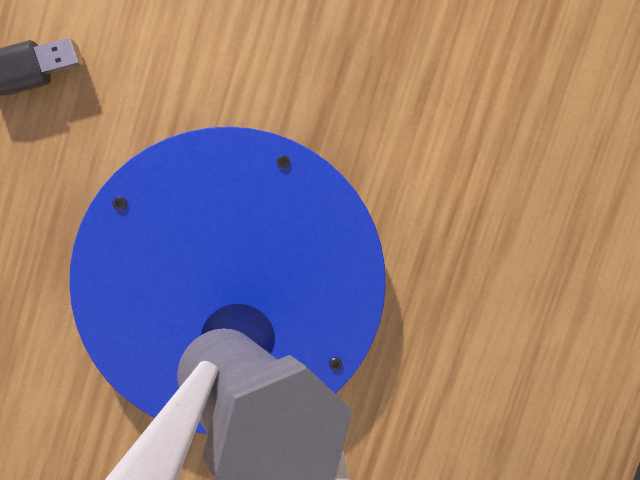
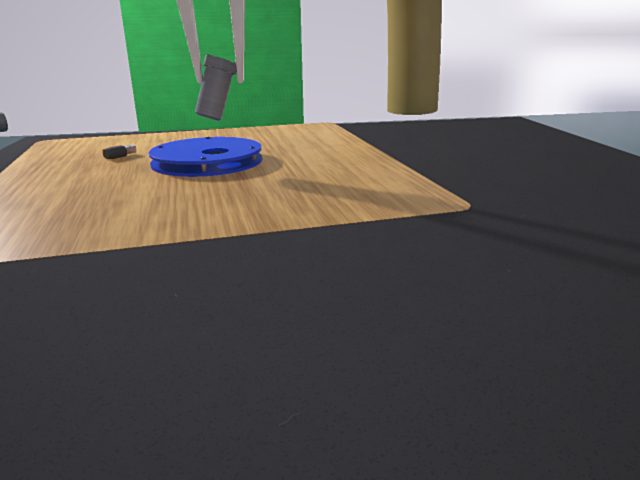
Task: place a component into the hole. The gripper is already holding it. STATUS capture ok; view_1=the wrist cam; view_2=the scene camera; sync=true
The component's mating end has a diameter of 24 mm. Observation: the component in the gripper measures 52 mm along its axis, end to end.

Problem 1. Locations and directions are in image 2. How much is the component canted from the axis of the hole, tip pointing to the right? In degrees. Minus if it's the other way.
-19
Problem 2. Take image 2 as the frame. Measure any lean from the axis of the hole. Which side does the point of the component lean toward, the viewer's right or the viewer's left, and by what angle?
The viewer's left, 19°
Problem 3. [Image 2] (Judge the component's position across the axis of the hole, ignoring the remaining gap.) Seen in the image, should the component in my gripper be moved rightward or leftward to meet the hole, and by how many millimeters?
Rightward, 3.8 mm
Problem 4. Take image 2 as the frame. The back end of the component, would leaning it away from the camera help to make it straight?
No
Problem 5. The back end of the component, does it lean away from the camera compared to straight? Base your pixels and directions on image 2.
Yes
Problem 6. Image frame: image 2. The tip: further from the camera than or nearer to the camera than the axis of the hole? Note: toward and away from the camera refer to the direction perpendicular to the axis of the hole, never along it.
nearer
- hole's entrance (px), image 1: x=237, y=340
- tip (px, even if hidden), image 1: x=218, y=368
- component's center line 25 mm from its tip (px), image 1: x=246, y=398
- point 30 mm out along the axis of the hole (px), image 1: x=232, y=369
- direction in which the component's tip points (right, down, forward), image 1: [-0.43, -0.09, 0.90]
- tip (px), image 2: x=207, y=117
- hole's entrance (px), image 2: x=215, y=151
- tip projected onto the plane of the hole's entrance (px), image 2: x=211, y=151
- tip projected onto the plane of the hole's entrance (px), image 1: x=226, y=338
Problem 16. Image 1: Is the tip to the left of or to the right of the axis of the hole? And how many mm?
3.9 mm left
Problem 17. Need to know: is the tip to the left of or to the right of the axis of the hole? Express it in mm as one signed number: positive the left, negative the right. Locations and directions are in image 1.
3.9
